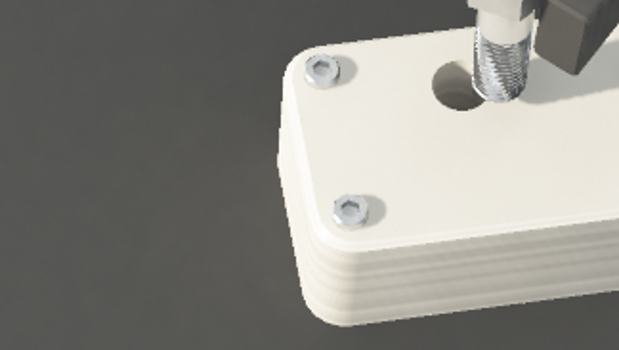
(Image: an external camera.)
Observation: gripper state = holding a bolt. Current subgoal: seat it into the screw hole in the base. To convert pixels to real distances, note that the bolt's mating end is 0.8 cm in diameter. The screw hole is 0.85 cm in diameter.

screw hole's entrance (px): x=460, y=85
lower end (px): x=499, y=79
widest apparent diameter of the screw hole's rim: 59 px
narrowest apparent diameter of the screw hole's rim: 50 px
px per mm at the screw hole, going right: 7.0
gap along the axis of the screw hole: 3.1 mm
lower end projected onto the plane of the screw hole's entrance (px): x=497, y=91
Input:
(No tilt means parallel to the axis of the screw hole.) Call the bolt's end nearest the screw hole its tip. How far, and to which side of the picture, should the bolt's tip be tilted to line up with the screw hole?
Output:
3° to the left
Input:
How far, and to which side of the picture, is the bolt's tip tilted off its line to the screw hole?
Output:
3° to the right
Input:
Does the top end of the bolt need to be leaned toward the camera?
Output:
No
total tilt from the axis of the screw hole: 6°
